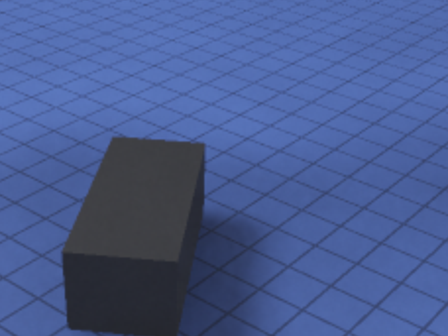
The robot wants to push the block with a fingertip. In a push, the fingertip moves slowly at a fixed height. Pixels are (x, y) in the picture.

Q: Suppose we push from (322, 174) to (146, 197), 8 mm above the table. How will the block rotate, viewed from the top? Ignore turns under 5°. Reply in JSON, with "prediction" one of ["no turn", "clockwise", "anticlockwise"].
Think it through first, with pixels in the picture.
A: In the picture, it goes mostly left.
The center of mass is at (142, 229). Projected to the push's height, it's at (142, 240).
The push's line passes above the center of mass.
Pushing left, above the center of mass, turns it counterclockwise.
Answer: {"prediction": "anticlockwise"}
